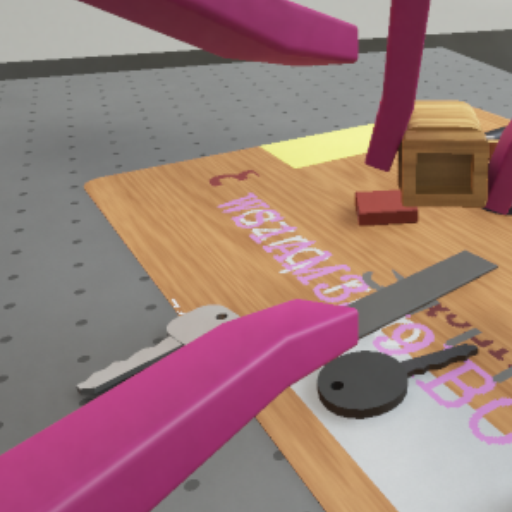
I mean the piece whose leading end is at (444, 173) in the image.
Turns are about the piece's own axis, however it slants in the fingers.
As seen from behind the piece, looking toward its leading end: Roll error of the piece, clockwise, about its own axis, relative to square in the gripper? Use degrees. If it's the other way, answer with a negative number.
20
